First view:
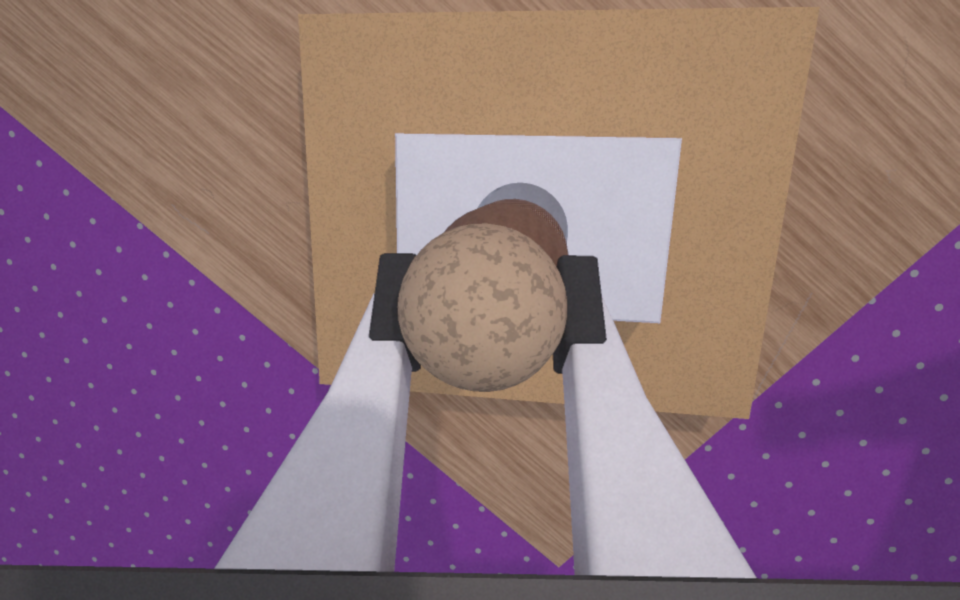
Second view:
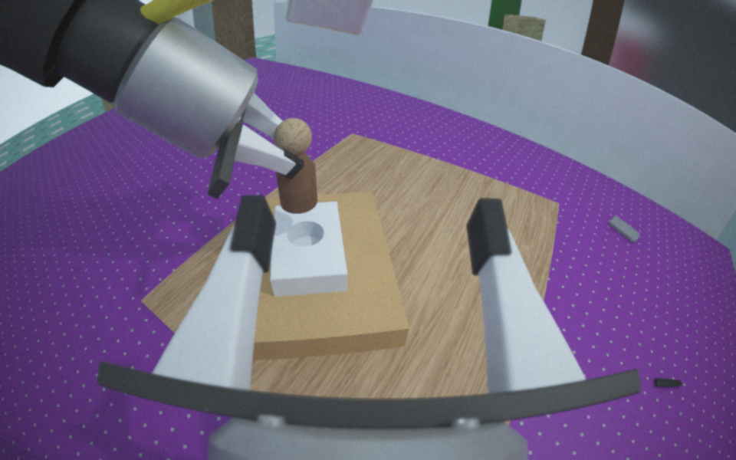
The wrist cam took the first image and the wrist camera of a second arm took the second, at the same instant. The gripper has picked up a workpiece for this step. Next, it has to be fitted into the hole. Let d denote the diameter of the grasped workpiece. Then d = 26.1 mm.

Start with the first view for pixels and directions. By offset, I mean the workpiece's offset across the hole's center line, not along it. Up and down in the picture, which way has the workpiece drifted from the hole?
Down

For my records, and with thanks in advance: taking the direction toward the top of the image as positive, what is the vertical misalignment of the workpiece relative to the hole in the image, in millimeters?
-2.2 mm
